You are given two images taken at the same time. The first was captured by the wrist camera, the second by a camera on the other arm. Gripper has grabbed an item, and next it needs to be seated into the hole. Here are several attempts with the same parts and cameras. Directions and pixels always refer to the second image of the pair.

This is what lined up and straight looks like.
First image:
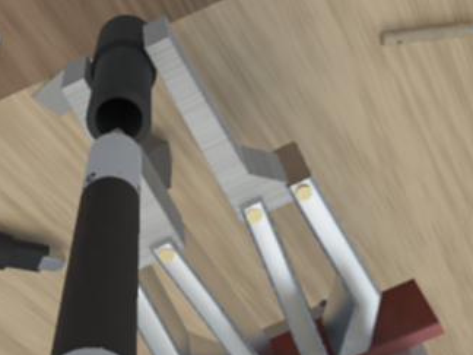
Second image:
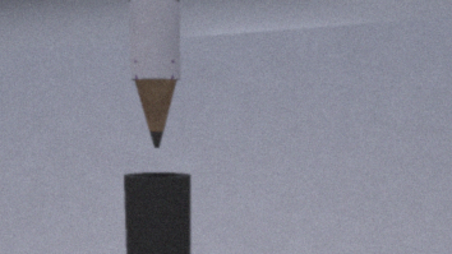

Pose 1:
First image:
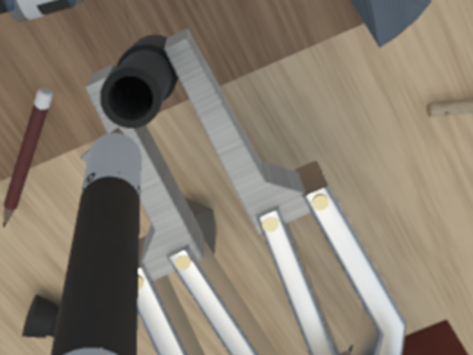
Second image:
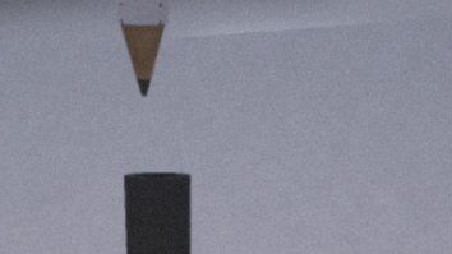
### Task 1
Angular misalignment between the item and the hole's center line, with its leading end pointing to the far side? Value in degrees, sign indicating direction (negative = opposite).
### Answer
11
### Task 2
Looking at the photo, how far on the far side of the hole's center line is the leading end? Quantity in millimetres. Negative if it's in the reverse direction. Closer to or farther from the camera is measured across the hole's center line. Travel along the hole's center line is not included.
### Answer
-2.9

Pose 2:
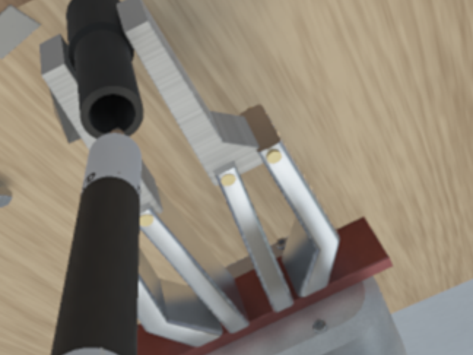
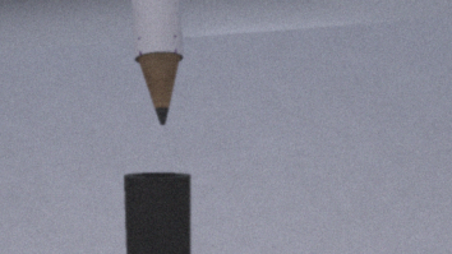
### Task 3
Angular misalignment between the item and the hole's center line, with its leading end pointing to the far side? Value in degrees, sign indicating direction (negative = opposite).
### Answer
-10
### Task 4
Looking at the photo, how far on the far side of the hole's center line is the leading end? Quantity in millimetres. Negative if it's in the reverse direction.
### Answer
1.6

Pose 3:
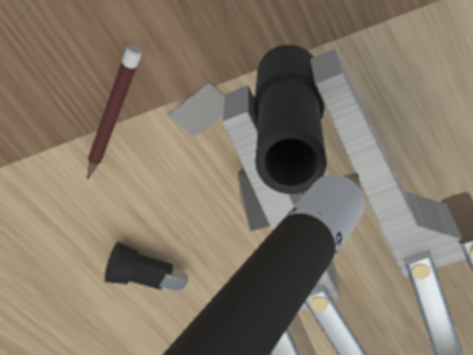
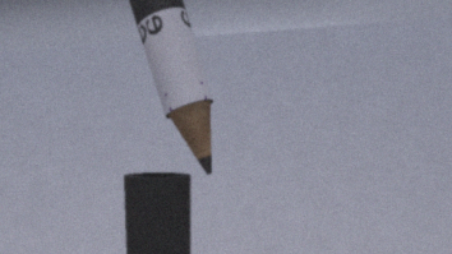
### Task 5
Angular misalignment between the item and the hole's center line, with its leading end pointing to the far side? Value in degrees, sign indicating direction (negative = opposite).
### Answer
-12
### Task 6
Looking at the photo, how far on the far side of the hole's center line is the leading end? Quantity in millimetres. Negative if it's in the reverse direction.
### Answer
-7.4

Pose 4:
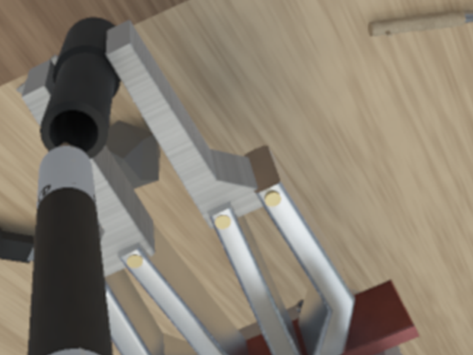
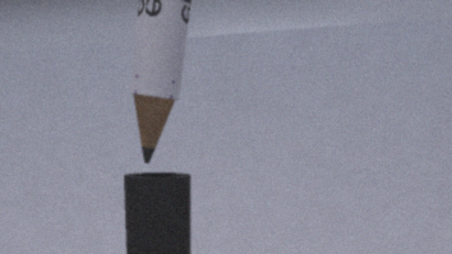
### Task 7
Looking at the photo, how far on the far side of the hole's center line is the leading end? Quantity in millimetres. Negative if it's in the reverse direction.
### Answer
-0.6

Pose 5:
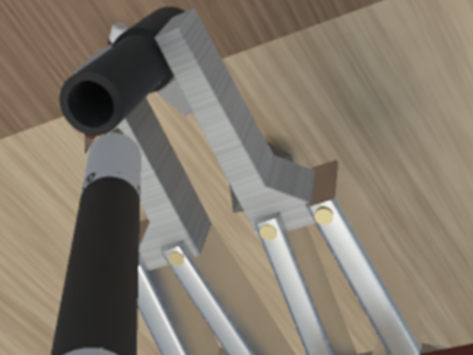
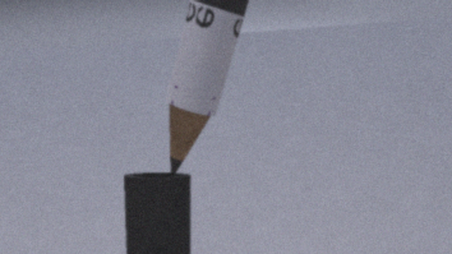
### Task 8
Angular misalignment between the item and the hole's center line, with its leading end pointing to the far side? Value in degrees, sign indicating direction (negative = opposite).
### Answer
10
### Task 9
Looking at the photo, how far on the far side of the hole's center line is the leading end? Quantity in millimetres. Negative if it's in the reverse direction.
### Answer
-7.2
